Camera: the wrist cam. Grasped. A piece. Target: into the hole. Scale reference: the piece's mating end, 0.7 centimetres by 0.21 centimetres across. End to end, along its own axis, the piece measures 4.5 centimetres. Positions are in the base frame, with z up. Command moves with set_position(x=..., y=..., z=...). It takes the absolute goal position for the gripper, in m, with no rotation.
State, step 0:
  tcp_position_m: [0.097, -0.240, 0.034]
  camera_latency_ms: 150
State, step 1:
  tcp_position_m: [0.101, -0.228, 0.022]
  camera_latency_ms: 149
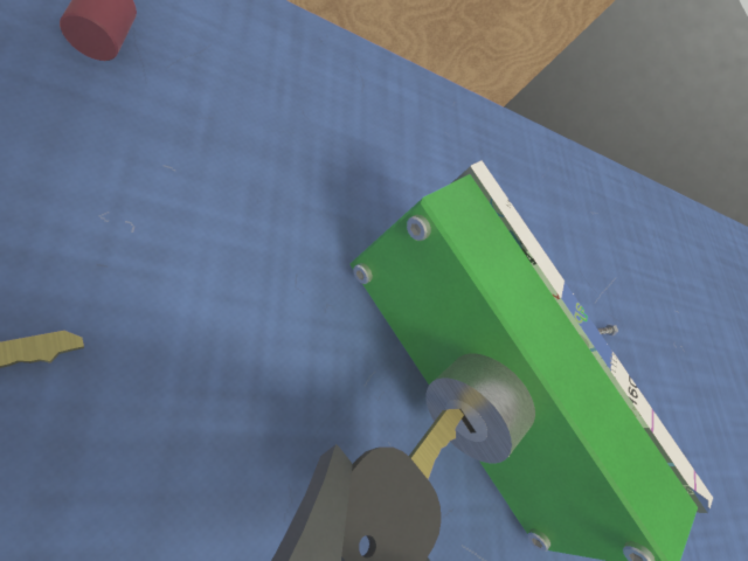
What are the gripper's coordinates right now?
[0.101, -0.228, 0.022]
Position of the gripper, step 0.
[0.097, -0.240, 0.034]
